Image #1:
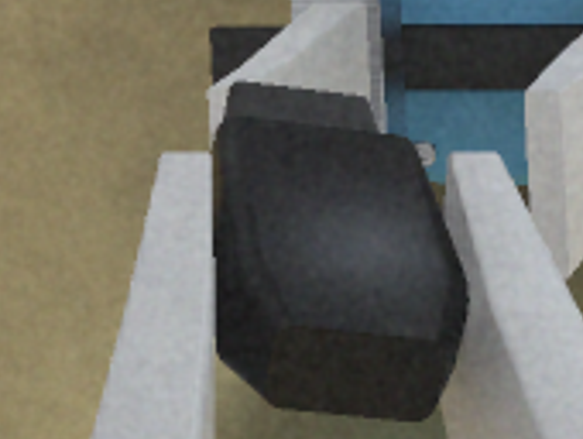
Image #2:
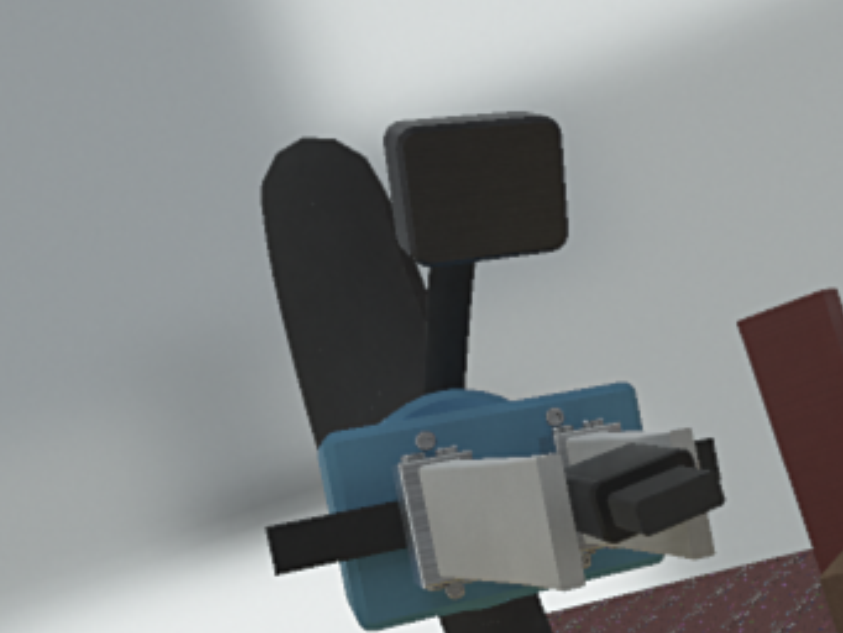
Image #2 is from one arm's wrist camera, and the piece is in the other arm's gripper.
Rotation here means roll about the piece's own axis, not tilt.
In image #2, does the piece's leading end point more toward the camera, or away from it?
Toward
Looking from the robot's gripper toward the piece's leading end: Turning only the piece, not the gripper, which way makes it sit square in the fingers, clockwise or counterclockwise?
Counterclockwise
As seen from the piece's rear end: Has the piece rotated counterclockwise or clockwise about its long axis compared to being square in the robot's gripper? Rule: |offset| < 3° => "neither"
Clockwise
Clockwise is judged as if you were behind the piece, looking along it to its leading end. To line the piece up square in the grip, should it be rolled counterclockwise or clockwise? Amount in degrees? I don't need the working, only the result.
9.1° counterclockwise
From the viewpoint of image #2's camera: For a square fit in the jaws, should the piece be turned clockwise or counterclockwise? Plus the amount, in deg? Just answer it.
9.1° clockwise
